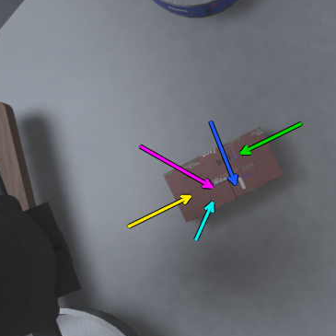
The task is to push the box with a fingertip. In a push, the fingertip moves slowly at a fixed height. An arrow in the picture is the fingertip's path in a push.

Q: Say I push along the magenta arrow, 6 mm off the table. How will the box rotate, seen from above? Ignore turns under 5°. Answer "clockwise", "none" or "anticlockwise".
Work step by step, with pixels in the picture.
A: The push goes from (140, 146) to (211, 186).
In the picture, it goes mostly right.
The center of mass is at (225, 174).
The push's line passes below the center of mass.
Pushing right, below the center of mass, turns it counterclockwise.
Answer: anticlockwise
